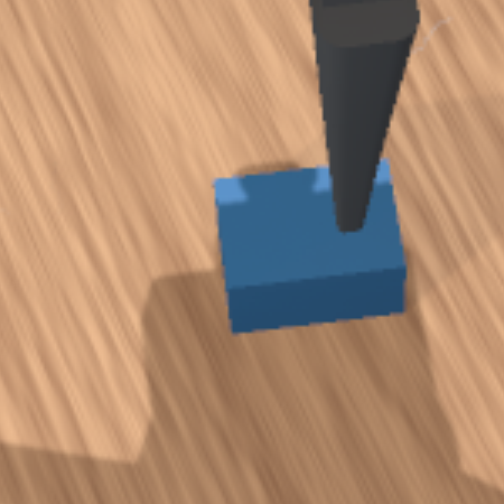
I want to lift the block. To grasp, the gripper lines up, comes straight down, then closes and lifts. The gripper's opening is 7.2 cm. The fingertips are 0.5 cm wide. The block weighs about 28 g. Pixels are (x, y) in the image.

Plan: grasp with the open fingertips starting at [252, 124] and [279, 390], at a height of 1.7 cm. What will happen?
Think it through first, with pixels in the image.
Way in: clear.
The fingers overlap it by 0.7 cm from their tips.
Width at the pads: 2.9 cm
Once gripped, the pads press on it head-on.
Weight: about 28 g
Center of mass: [309, 246], 1.1 cm horizontally from the middle of where it's gripped
The pads can hold that.
Answer: It's held firmly, and lifts cleanly.
